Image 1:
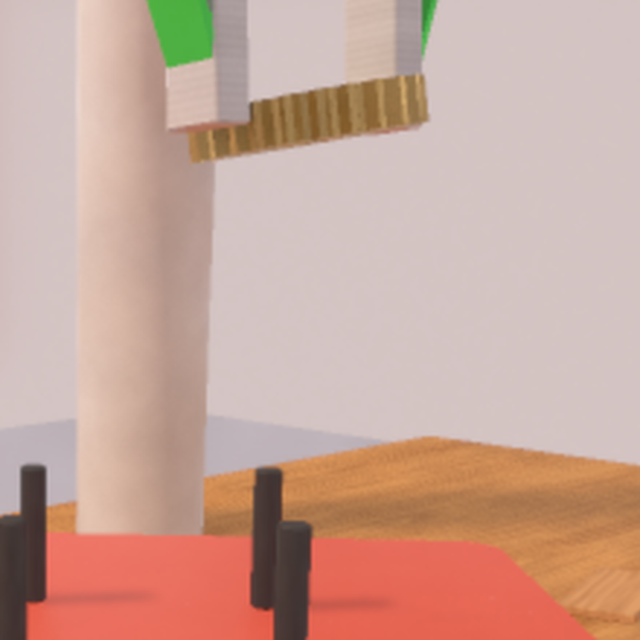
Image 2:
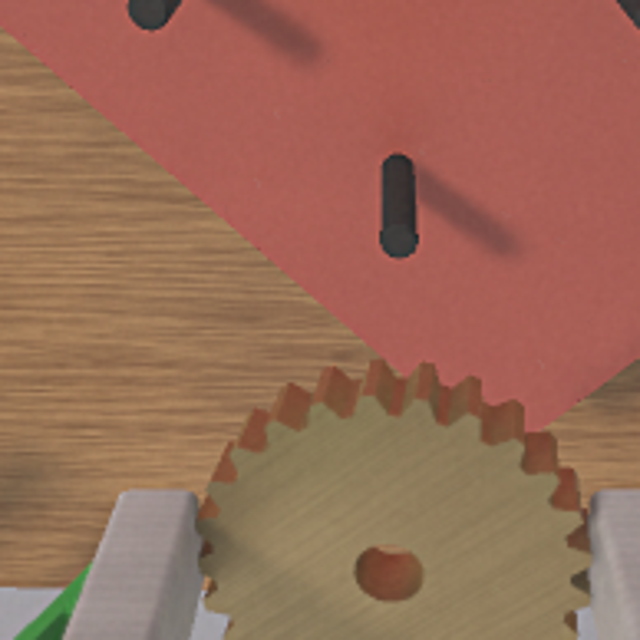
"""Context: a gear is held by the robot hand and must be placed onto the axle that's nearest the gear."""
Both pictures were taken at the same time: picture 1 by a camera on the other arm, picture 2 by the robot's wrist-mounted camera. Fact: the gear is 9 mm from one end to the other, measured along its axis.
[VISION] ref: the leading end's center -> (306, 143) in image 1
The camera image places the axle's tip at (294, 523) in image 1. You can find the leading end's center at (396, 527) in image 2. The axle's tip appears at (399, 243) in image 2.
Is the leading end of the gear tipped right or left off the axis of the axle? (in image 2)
right
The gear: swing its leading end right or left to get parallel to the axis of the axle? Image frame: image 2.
left
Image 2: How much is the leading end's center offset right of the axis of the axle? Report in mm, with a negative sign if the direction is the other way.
-1.0
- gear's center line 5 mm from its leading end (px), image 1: (303, 118)
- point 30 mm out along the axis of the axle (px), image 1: (300, 384)
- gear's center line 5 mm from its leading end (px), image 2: (392, 552)
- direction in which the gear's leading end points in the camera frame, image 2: [0.10, -0.38, 0.92]
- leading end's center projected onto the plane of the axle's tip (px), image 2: (393, 242)
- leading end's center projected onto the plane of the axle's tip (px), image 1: (291, 523)
